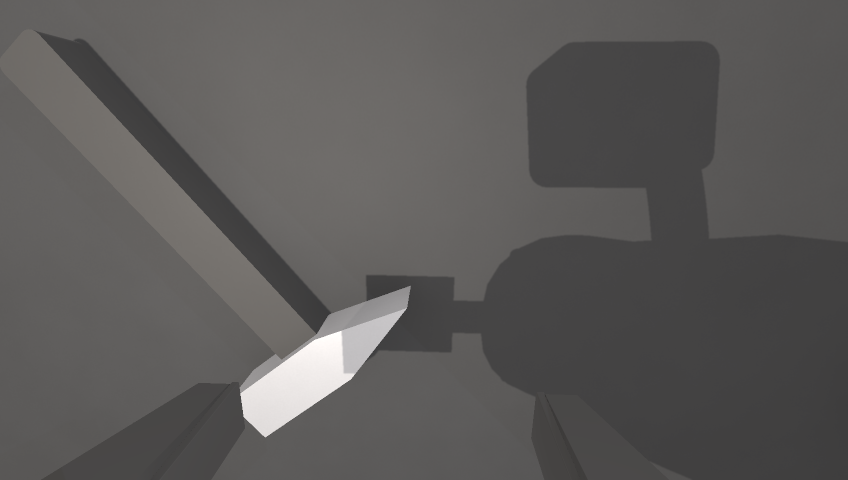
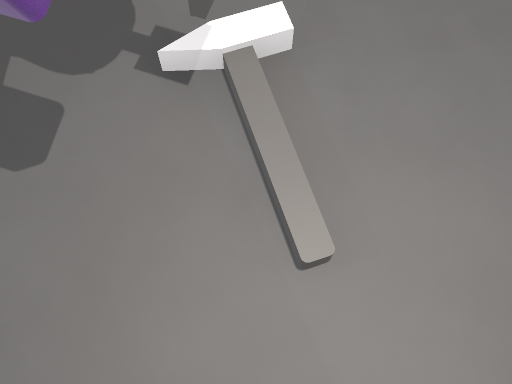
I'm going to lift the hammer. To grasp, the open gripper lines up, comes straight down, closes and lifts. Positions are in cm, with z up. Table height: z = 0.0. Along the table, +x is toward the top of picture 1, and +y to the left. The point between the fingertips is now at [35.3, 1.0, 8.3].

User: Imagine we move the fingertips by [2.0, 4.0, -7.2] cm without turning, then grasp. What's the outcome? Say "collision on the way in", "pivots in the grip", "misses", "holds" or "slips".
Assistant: collision on the way in
